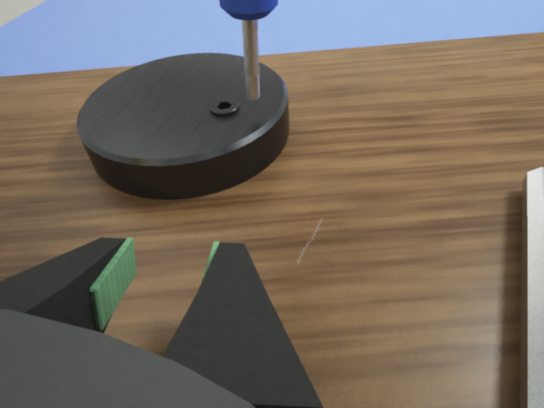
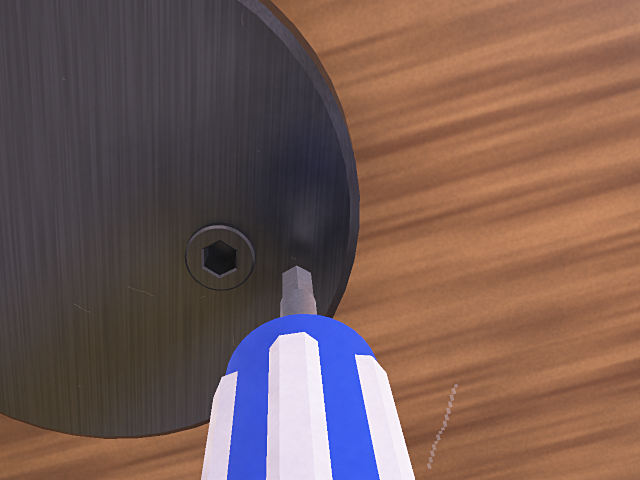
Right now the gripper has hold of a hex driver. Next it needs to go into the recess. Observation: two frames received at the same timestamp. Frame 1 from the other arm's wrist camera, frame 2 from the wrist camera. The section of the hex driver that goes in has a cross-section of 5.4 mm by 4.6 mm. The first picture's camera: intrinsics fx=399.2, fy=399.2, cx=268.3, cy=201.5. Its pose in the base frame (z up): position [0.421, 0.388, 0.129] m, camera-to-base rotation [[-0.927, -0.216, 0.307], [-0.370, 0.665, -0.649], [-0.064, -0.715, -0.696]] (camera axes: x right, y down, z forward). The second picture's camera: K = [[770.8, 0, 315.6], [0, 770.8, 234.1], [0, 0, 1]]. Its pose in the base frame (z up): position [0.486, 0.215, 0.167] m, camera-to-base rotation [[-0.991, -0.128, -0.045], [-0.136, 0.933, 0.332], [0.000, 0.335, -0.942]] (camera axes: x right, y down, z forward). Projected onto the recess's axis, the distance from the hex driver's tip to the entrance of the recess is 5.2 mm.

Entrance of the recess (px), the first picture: (224, 104)
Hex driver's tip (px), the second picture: (296, 280)
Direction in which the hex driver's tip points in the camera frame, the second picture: [-0.05, -0.32, 0.95]
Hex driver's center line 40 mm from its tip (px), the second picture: (304, 412)
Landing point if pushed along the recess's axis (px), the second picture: (297, 268)
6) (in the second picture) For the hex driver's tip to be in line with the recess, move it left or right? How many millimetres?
Left, 13.2 mm
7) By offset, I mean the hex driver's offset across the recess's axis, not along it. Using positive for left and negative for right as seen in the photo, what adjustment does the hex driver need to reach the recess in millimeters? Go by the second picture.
+13.2 mm
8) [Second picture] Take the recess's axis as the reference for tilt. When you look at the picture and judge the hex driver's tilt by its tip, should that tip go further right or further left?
The tip should go further right.
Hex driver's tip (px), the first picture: (253, 97)
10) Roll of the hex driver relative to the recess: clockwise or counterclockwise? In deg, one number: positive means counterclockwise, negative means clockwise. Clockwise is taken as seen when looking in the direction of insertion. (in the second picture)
3.4
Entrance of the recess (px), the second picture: (219, 259)
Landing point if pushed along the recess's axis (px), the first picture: (254, 109)
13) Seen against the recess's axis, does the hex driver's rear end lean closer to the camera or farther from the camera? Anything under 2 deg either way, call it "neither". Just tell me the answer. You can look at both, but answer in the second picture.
neither
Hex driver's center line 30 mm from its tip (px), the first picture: (249, 15)
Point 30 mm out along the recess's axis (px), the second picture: (192, 342)
